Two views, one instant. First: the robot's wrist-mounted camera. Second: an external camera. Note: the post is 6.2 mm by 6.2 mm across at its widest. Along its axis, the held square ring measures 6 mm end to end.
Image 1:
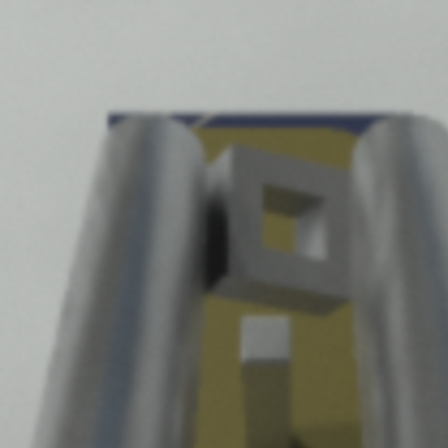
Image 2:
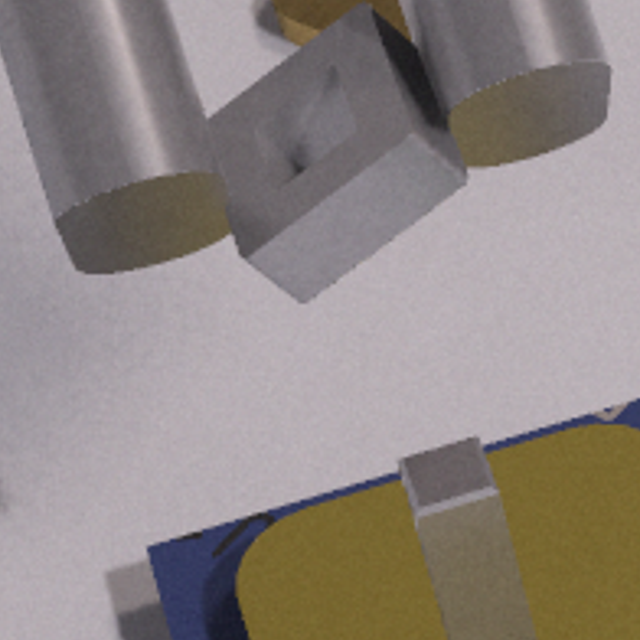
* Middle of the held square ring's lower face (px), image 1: [265, 242]
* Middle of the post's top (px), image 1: [266, 339]
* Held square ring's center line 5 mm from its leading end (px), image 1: [287, 226]
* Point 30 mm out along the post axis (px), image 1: [264, 235]
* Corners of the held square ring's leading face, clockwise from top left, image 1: [204, 166], [326, 194], [326, 319], [200, 294]
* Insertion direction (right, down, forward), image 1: [0.00, 0.52, 0.86]
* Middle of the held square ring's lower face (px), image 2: [364, 178]
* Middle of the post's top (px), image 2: [446, 472]
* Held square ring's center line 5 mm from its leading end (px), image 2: [316, 138]
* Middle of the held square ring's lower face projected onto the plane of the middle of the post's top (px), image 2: [442, 466]
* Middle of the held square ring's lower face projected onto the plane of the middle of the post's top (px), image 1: [267, 344]
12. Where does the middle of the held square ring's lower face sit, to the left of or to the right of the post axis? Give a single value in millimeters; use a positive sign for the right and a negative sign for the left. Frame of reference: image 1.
+0.1
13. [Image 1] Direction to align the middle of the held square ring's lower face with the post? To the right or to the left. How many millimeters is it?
0.1 mm left
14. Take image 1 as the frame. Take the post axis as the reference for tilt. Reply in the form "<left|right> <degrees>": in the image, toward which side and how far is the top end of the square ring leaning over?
right 28
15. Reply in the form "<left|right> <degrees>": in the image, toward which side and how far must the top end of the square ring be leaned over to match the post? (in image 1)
left 28
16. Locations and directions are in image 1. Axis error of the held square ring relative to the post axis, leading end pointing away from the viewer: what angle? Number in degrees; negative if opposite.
+3
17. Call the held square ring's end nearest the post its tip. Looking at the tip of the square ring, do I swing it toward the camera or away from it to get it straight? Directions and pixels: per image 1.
Toward
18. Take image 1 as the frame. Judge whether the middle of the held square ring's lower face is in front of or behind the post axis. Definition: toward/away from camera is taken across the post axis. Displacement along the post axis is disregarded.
In front
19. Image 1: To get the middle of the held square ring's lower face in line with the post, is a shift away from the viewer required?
Yes
